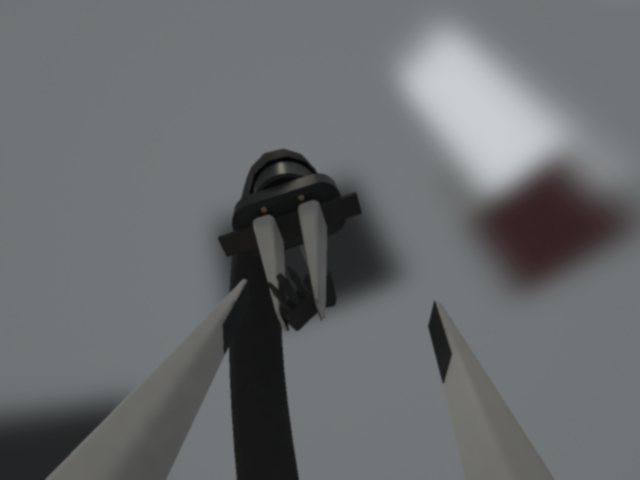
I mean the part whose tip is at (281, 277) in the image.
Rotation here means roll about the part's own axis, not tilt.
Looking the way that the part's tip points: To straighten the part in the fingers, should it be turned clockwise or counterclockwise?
counterclockwise
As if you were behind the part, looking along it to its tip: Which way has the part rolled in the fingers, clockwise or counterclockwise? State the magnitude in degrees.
30.6° clockwise
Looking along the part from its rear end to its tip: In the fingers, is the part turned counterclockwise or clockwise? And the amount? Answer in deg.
30.6° clockwise
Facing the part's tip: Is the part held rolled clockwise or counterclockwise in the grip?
counterclockwise
